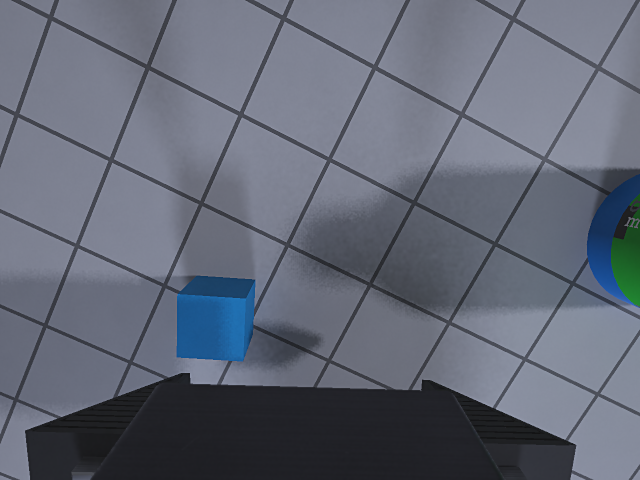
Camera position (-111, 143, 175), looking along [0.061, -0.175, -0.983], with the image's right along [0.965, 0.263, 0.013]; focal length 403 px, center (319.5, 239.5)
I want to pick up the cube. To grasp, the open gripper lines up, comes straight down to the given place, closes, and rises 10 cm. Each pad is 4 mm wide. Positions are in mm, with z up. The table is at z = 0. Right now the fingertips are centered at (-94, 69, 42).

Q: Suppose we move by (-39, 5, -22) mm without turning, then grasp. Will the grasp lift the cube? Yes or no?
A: Yes

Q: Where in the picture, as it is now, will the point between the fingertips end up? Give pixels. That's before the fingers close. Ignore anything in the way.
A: (217, 319)

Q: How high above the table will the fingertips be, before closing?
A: 20 mm

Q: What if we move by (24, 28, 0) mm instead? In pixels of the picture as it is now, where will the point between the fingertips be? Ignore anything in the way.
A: (392, 327)
